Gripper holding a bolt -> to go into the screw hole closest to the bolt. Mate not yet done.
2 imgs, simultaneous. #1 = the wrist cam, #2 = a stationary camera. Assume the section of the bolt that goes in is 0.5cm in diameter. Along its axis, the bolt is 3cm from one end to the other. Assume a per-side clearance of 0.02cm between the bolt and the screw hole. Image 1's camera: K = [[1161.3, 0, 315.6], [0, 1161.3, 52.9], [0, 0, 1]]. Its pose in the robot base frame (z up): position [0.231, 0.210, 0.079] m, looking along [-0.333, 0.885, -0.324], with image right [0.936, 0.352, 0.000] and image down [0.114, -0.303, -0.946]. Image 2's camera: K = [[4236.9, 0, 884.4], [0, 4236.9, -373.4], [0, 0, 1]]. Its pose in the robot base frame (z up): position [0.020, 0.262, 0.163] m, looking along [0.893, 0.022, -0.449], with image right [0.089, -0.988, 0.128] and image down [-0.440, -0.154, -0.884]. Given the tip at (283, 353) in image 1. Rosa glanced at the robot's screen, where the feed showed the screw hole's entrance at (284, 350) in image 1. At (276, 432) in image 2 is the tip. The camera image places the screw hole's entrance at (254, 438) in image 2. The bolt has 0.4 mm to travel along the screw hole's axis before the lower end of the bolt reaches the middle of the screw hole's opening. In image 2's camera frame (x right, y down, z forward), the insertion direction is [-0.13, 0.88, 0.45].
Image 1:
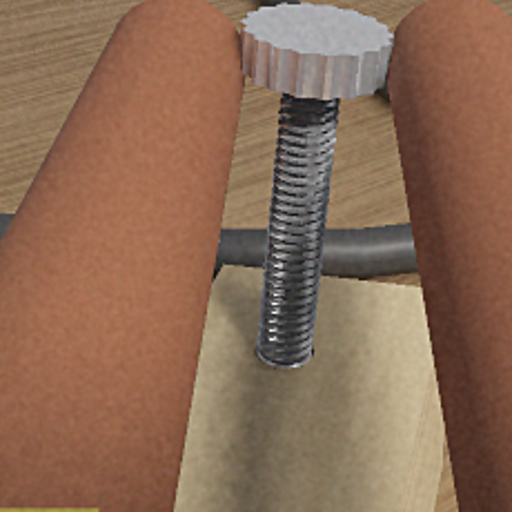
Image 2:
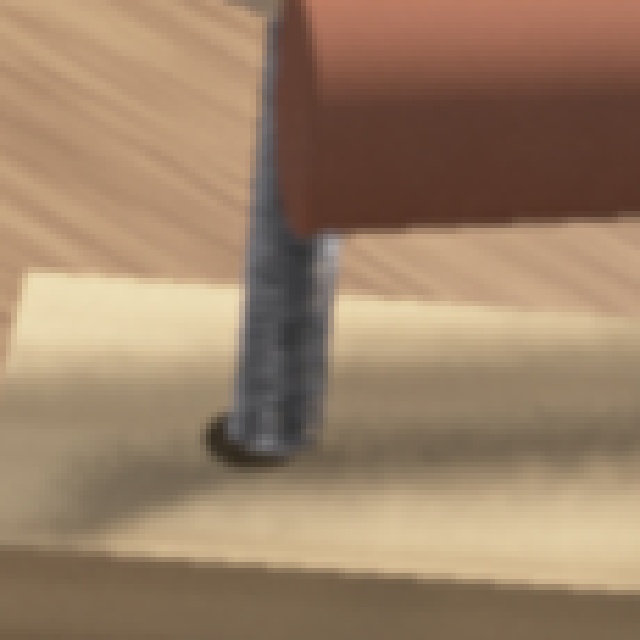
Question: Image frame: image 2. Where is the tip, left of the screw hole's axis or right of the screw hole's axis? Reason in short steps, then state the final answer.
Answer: Tip at (276, 432), screw hole at (254, 438)
Gap along the axis ≈ 0.4 mm
Pushed straight in, it lands at (275, 438)
Its miss has a component of 20.9 px right
Scale that way ≈ 19.17 px/mm
Offset = 20.9 / 19.17 = 1.1 mm
Final answer: Right
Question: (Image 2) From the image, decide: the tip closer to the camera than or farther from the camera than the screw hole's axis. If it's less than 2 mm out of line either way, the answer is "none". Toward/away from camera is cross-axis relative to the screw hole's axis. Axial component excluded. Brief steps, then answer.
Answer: Image 2: tip at (276, 432), screw hole at (254, 438)
Image 1: tip at (283, 353), screw hole at (284, 350)
Let g be the gap along the axis, d the offset away from image 2's camera, and s the offset to the right in image 2
s ≈ 1.1 mm
In image 2 it looks 0.4 mm out along the axis: 0.79 g + 0.62 d = 0.4
In image 1 it looks -0.1 mm across the axis (right is positive): 0.98 d - 0.22 s = -0.1
Solving: g = 0.4 mm, d = 0.1 mm
Final answer: none
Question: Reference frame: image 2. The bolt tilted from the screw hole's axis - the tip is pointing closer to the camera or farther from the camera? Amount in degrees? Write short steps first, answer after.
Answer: If it were straight, the bolt would be seen about 52° from end-on
It's seen about 58° from end-on
Its back end leans 58 - 52 = 6° farther from the camera, so its tip points closer to the camera
Final answer: Closer, 6 deg
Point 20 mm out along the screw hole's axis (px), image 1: (282, 143)
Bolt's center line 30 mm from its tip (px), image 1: (317, 33)
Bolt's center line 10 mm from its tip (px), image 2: (291, 266)
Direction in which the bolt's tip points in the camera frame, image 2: [-0.13, 0.93, 0.35]
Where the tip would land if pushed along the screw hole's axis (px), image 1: (283, 357)
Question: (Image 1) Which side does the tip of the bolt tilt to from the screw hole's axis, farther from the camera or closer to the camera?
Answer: Farther
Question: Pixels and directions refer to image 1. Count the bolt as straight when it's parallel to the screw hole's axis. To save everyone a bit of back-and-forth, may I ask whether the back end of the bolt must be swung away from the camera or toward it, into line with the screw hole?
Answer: Away
